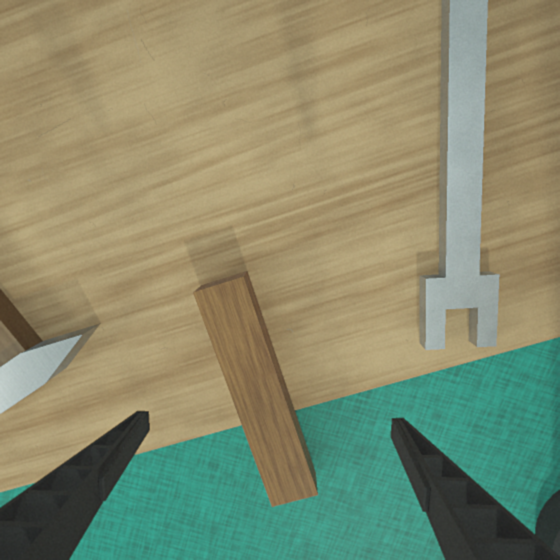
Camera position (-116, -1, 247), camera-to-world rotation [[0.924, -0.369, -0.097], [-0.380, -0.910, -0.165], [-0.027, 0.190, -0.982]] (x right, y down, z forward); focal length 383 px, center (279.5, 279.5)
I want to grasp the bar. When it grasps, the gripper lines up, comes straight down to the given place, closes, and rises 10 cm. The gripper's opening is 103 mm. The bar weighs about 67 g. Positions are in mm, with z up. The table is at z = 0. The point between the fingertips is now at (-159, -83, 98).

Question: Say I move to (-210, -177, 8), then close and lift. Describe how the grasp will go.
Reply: A finger catches its edge, and pushes it aside.
